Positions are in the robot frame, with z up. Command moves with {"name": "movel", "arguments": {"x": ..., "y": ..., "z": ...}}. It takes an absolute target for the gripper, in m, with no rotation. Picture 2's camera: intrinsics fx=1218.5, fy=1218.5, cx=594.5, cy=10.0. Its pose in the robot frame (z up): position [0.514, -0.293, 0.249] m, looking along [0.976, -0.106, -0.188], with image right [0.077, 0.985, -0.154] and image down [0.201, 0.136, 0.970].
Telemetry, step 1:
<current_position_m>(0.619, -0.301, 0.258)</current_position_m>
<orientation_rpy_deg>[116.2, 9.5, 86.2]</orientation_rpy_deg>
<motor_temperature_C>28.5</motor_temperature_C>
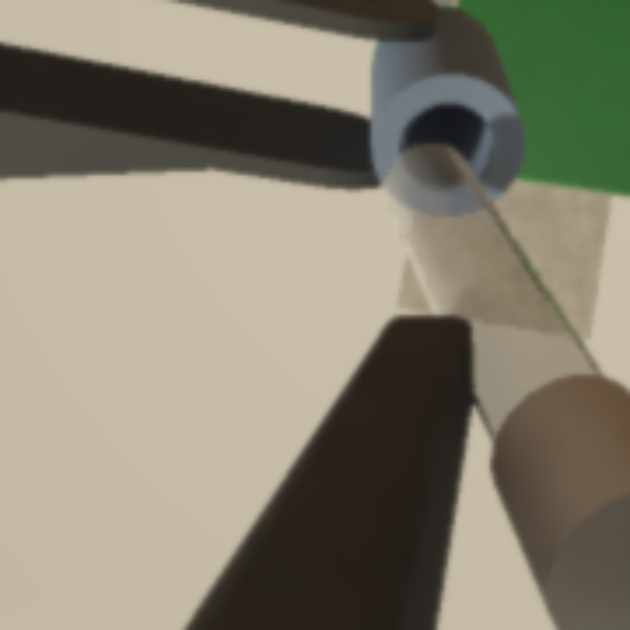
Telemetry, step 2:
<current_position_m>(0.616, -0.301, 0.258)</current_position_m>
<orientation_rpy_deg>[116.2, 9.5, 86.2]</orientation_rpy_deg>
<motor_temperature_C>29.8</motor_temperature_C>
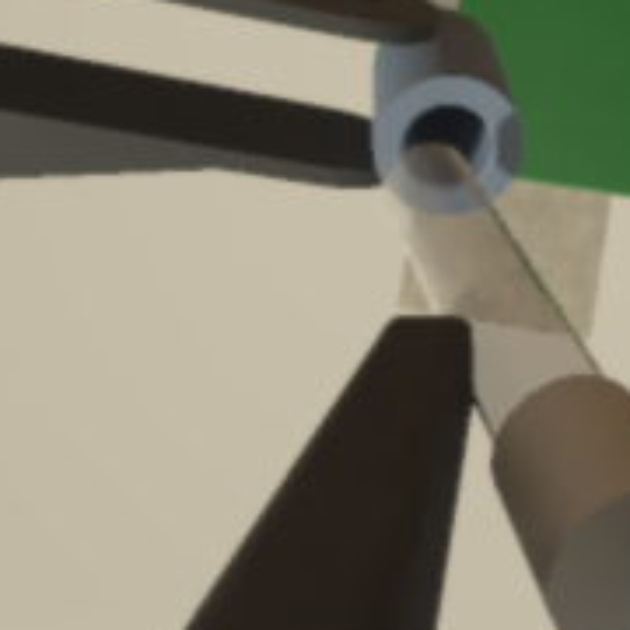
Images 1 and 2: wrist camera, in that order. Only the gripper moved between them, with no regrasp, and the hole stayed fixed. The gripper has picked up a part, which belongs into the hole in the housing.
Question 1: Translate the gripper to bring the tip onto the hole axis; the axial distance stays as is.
{"name": "movel", "arguments": {"x": 0.617, "y": -0.298, "z": 0.257}}
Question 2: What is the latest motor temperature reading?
29.8 C
